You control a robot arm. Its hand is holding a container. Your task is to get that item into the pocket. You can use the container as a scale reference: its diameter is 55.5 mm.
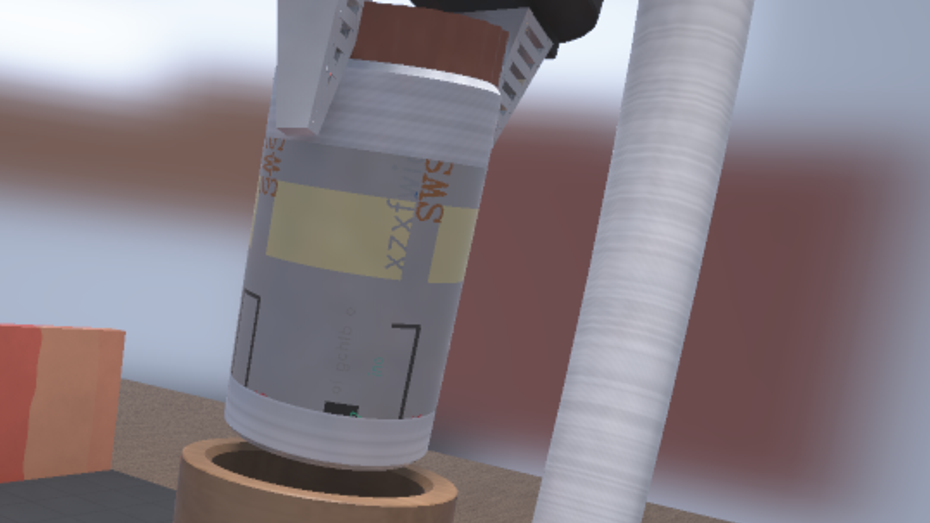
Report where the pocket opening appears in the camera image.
[317, 466]
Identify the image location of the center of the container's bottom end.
[323, 435]
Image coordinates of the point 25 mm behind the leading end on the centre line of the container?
[339, 346]
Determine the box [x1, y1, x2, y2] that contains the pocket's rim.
[212, 443, 425, 495]
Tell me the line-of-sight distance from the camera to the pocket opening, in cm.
24.7 cm
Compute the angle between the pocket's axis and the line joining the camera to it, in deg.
79
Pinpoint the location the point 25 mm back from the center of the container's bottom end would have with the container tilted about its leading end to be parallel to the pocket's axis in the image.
[336, 344]
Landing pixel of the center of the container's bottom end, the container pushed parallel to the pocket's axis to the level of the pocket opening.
[319, 463]
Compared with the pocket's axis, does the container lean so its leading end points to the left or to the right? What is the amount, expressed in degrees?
2 degrees left
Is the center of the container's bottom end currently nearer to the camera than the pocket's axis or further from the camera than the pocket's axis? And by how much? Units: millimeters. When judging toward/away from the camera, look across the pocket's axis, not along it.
Hard to tell from this view: probably between 1.0 mm further and 11.0 mm further. I'd look again from closer, or from another side.
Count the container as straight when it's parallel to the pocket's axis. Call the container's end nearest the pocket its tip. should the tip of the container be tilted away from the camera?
no
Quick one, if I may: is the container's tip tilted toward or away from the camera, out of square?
Away
